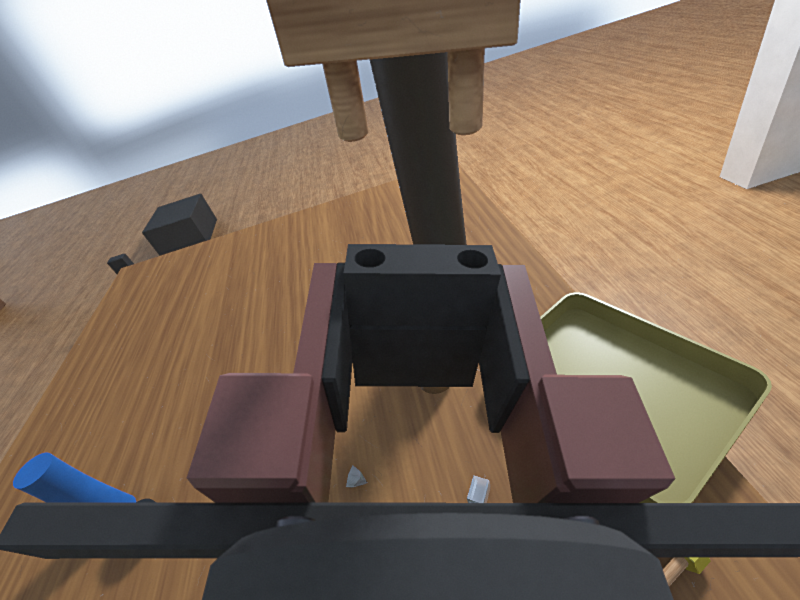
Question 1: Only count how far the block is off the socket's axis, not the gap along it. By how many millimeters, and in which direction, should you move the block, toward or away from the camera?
9.7 mm toward the camera
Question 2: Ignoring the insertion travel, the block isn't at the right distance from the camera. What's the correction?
Bring it closer to the camera.
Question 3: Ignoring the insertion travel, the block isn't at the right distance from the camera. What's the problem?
It's too far from the camera.
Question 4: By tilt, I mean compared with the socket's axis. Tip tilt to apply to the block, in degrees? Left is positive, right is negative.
+8°
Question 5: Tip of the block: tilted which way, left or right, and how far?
8° to the right
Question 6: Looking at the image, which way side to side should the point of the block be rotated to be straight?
Left
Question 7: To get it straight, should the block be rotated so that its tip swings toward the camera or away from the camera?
Toward the camera
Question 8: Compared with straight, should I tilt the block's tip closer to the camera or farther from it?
Closer to the camera.
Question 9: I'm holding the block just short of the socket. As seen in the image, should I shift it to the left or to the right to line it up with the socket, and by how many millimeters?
To the right, 3.7 mm
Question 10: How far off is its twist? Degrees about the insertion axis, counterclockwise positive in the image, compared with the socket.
-9
